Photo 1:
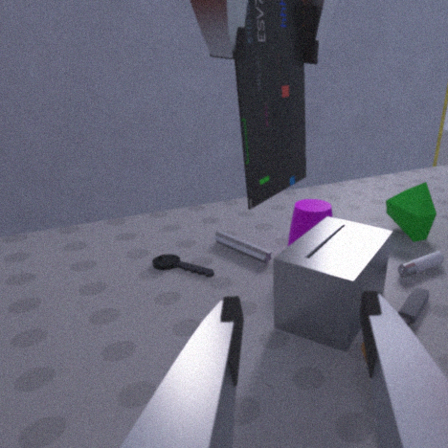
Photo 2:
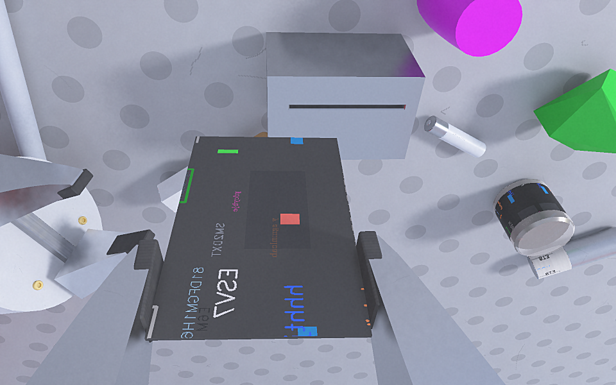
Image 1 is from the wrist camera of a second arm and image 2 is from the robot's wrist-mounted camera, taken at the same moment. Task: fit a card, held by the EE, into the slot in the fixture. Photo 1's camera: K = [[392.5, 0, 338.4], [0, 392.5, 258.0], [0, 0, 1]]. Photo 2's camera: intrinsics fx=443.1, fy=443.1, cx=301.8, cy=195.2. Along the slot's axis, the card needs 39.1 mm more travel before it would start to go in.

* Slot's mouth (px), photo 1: (327, 239)
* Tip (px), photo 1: (280, 191)
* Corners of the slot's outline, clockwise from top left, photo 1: (306, 256), (343, 224), (345, 225), (309, 257)
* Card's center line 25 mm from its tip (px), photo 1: (278, 140)
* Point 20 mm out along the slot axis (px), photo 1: (329, 208)
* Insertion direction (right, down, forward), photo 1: [-0.07, 0.88, 0.47]
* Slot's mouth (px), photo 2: (347, 107)
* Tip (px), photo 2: (267, 137)
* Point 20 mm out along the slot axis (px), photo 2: (354, 131)
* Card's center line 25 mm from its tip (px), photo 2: (265, 178)
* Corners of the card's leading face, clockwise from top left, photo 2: (199, 135), (333, 137), (333, 139), (199, 137)
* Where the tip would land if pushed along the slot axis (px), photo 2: (265, 86)
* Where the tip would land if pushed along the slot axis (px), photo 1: (280, 261)
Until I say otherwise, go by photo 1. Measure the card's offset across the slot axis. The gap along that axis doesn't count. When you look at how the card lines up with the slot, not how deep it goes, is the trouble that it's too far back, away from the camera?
No
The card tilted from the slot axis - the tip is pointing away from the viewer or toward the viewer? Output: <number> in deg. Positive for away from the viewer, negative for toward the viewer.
1
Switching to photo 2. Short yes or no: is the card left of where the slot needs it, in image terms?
Yes
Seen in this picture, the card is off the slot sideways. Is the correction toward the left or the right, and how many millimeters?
Toward the right, 35.7 mm
